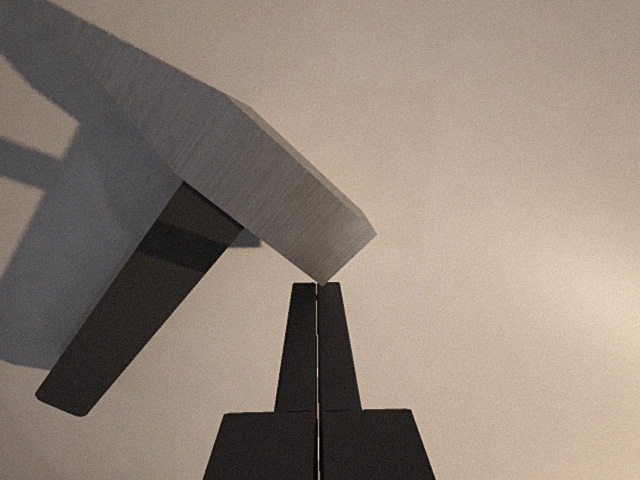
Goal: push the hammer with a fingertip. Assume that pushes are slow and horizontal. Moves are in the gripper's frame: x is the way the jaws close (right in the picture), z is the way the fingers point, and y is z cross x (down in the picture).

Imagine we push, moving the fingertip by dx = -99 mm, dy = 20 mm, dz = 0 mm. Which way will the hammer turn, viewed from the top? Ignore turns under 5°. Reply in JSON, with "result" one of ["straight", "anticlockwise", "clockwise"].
{"result": "clockwise"}

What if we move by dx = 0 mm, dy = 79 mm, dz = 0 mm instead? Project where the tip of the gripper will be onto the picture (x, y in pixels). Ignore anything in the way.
(317, 400)

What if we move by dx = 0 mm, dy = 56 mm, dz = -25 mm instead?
(318, 416)

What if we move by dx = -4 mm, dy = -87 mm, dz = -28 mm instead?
(295, 51)
